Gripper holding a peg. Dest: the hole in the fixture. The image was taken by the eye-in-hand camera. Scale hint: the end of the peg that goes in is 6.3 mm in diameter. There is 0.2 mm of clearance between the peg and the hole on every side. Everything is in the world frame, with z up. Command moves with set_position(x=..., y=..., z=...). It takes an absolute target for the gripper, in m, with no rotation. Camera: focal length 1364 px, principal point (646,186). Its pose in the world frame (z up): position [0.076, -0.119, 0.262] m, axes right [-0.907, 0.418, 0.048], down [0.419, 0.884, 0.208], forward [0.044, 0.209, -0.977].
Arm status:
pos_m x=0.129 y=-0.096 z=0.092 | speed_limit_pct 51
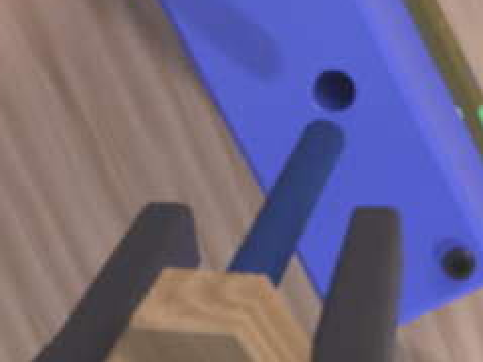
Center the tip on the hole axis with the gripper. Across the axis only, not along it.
set_position(x=0.126, y=-0.101, z=0.092)

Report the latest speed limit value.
51%
